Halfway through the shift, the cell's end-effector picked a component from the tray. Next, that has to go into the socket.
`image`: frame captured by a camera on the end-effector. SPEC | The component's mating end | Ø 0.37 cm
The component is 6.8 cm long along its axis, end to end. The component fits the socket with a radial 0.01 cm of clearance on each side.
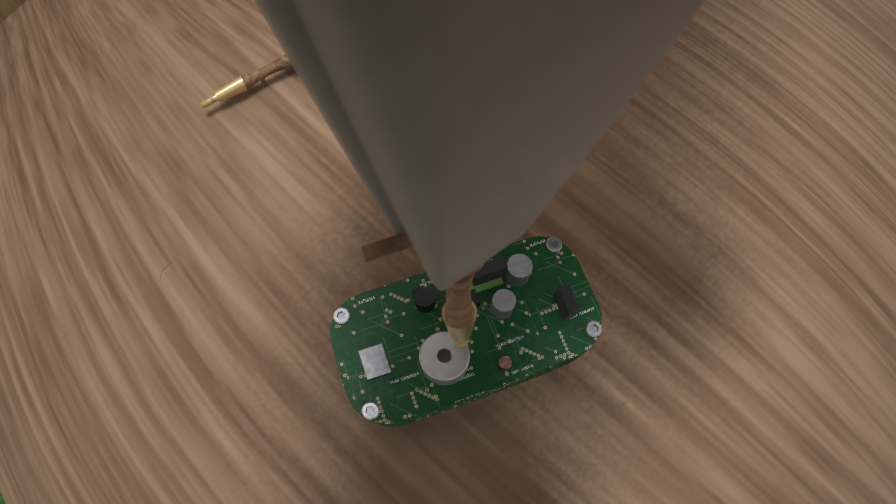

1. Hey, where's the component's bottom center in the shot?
(461, 340)
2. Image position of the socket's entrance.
(444, 355)
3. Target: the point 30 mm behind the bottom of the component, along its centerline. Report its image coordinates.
(458, 299)
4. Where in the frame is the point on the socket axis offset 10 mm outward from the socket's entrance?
(444, 347)
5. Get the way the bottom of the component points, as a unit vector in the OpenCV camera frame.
[0.04, 0.47, 0.88]
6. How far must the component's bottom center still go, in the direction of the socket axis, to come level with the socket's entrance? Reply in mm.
Unclear from nearly end-on: roughly 0 to 12 mm. A look from the side would settle it.
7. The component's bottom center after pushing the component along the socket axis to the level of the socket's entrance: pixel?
(461, 341)
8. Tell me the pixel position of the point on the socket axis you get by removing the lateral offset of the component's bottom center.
(444, 354)
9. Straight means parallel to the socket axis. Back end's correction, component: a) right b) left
a
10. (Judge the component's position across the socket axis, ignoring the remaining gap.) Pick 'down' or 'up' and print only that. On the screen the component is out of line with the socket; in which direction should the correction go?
down
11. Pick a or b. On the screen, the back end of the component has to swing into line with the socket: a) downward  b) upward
a
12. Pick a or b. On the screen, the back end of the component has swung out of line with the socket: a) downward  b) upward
b
